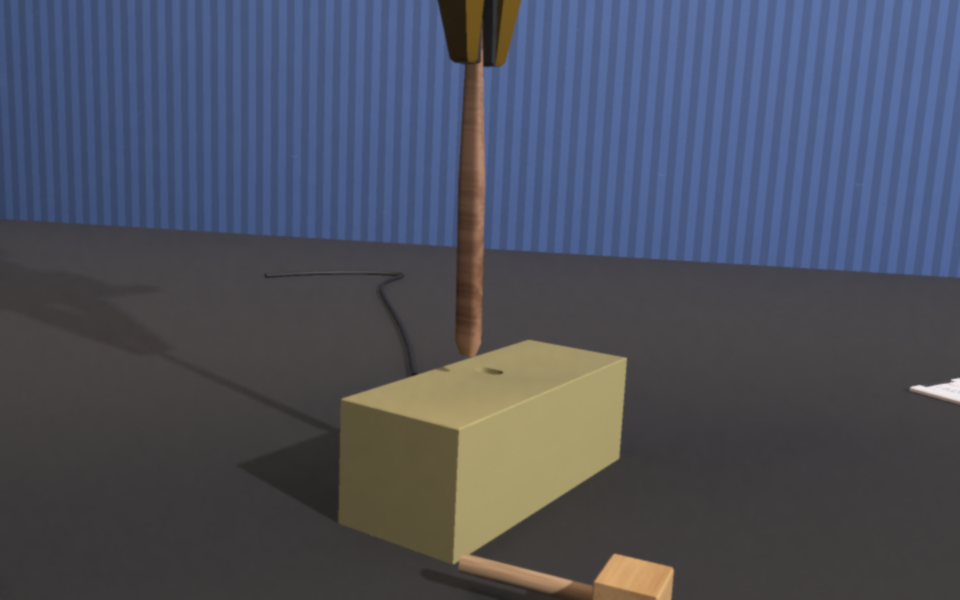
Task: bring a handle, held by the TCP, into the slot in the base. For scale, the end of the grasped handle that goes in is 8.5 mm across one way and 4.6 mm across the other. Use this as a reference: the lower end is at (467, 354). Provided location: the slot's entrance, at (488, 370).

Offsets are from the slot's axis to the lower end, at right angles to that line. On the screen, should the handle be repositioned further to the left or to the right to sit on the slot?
It should be repositioned further to the right.

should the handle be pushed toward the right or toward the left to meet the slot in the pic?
toward the right

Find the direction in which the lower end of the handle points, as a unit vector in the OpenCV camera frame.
[-0.02, 0.98, 0.21]

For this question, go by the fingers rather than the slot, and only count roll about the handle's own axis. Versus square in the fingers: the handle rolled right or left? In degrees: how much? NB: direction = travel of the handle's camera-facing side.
Right, 5°

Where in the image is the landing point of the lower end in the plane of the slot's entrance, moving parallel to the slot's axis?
(466, 377)

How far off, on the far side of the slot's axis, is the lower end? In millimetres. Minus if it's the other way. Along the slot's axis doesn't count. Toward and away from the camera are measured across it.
-9

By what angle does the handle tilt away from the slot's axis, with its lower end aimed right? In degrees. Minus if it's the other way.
1

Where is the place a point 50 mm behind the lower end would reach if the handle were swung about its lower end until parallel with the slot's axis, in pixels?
(475, 188)

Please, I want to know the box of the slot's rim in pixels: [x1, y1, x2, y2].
[474, 367, 503, 374]

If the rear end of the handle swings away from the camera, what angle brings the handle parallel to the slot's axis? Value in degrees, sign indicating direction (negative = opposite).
2

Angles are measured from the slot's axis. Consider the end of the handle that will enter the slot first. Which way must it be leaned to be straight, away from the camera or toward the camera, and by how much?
Toward the camera, 2°

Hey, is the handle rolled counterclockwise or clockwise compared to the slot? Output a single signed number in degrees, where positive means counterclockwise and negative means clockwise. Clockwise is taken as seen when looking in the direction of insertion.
-1
